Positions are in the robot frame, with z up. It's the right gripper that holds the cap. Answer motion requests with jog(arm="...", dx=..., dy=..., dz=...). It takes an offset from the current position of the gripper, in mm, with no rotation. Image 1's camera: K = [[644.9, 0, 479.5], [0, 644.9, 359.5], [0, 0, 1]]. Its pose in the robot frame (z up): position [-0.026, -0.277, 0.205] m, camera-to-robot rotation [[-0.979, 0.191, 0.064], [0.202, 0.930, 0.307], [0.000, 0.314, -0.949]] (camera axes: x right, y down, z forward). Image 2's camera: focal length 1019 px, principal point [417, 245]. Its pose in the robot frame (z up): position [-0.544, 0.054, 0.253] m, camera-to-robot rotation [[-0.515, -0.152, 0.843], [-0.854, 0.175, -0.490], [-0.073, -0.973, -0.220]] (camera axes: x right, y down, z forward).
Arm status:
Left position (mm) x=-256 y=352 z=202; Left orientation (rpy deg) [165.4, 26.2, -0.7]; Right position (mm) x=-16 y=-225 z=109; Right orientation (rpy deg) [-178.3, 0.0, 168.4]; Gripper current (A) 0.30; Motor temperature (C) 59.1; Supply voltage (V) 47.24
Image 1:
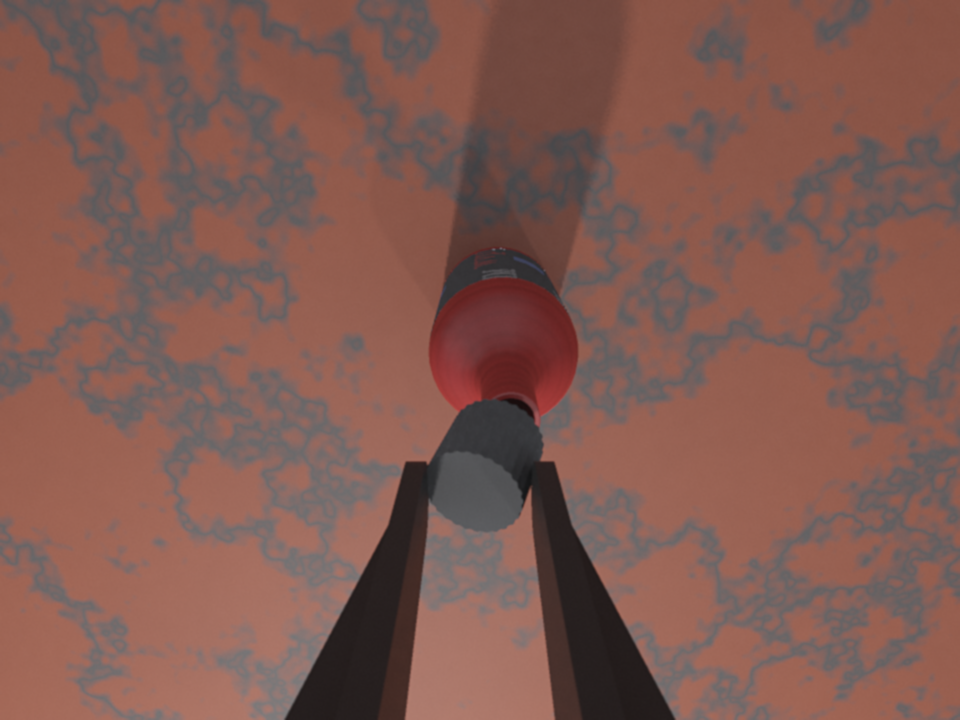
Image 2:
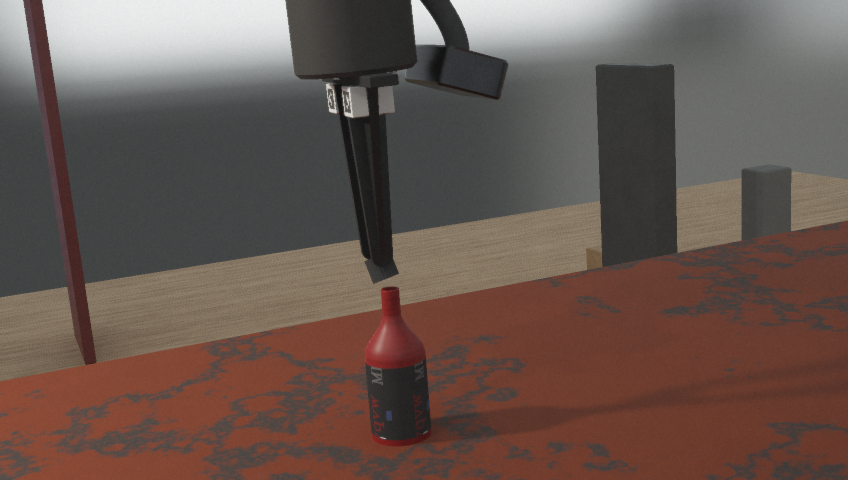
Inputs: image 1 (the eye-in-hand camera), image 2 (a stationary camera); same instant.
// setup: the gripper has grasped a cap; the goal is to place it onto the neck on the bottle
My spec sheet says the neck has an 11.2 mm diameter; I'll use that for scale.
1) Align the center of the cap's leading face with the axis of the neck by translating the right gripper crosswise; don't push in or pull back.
jog(arm="right", dx=-3, dy=0, dz=0)
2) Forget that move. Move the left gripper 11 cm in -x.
jog(arm="left", dx=-110, dy=0, dz=0)
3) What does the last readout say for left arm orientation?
[165.4, 26.2, -0.7]
